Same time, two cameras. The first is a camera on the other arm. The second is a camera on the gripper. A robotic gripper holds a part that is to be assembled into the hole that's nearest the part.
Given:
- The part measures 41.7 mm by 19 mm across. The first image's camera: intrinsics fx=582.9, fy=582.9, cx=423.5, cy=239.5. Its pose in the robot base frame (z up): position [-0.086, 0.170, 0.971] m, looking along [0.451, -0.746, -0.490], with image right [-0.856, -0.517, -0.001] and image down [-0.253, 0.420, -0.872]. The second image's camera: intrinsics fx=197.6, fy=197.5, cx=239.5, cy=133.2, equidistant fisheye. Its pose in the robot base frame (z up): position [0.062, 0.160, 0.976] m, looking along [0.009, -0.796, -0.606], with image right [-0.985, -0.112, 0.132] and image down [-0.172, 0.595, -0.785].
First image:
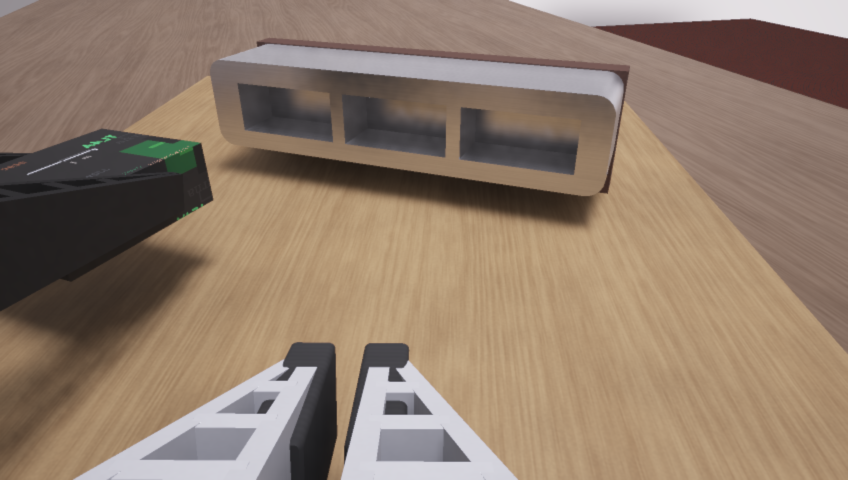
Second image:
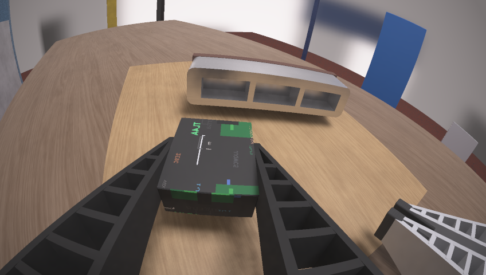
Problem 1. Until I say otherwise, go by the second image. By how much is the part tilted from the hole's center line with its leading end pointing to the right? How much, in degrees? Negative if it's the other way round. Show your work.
Leading end at (215, 132)
50 mm back along its center line: (207, 201)
If it were straight, that would be at (213, 202)
The difference has a component of 5.4 px to the left
At about 2.28 px/mm, that's 5.4 / 2.28 = 2.4 mm
Its back end leans asin(2.4 / 50) = 3° that way, so its leading end points to the right
Answer: 3
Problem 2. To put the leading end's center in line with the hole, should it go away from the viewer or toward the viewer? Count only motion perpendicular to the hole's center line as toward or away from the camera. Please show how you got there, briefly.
The second image: leading end at (215, 132), hole at (225, 89)
The first image: leading end at (157, 163), hole at (284, 112)
Let g be the gap along the axis, d the offset away from the second image's camera, and s the offset to the right in the second image
s ≈ -6.2 mm
In the second image it looks 26.1 mm out along the axis: 0.43 g + 0.9 d + 0.04 s = 26.1
In the first image it looks 43.6 mm out along the axis: 0.61 g + 0.32 d - 0.72 s = 43.6
Solving: g = 65.1 mm, d = -1.8 mm
Answer: Away
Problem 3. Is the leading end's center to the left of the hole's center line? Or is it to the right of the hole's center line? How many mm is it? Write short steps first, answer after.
Leading end at (215, 132), hole at (225, 89)
Gap along the axis ≈ 64.6 mm
Pushed straight in, it lands at (218, 88)
Its miss has a component of 7.0 px to the left
Scale that way ≈ 1.12 px/mm
Offset = 7.0 / 1.12 = 6.2 mm
Answer: 6.2 mm left
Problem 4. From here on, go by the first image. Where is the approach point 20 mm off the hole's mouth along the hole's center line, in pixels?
(256, 127)
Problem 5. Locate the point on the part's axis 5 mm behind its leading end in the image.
(145, 168)
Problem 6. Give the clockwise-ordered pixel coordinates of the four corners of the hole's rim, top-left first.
(237, 83), (329, 92), (333, 142), (244, 130)
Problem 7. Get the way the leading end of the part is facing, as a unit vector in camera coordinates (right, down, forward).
[0.40, -0.45, 0.80]
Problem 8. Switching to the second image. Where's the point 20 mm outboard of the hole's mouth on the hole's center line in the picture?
(225, 100)
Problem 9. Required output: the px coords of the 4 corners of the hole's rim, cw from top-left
(201, 77), (250, 81), (246, 101), (200, 97)
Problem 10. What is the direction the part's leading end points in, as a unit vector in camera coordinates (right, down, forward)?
[-0.02, -0.61, 0.79]
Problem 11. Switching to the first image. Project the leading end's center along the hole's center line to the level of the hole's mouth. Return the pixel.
(271, 108)
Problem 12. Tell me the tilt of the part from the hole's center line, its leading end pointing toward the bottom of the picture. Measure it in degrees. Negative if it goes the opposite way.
1
